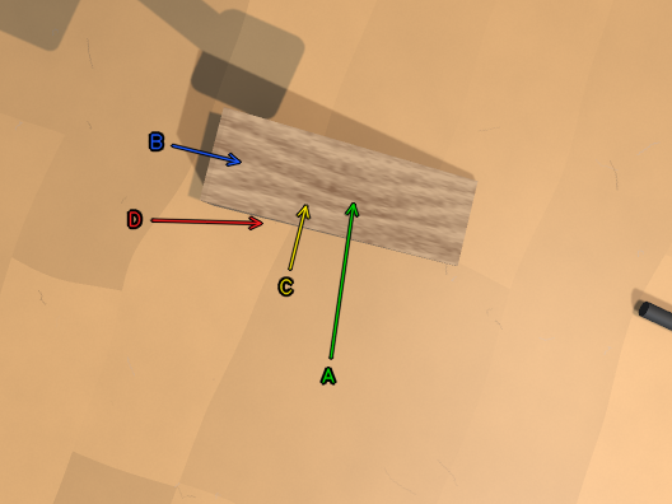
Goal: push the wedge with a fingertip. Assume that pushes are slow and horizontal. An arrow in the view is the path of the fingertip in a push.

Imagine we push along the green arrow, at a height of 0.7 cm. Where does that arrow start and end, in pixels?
From (331, 357) to (353, 204)

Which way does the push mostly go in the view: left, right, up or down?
up

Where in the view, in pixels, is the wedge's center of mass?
(311, 183)

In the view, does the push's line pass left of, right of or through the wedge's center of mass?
Right of it

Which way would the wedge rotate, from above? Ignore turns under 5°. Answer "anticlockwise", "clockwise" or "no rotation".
anticlockwise
